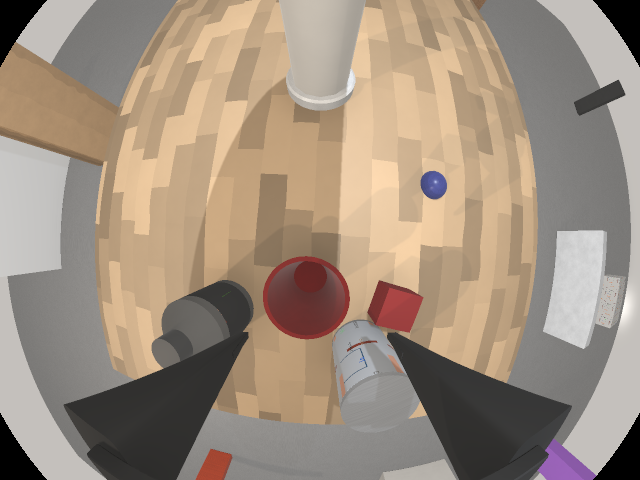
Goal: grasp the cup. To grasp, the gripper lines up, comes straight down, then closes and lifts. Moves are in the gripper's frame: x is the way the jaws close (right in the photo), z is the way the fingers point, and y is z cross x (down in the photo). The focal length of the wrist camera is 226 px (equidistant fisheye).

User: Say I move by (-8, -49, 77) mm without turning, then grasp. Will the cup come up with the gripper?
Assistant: No

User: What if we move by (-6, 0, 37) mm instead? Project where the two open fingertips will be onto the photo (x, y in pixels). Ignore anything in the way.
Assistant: (255, 315) and (367, 316)

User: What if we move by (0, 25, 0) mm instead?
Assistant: (252, 366) and (383, 367)
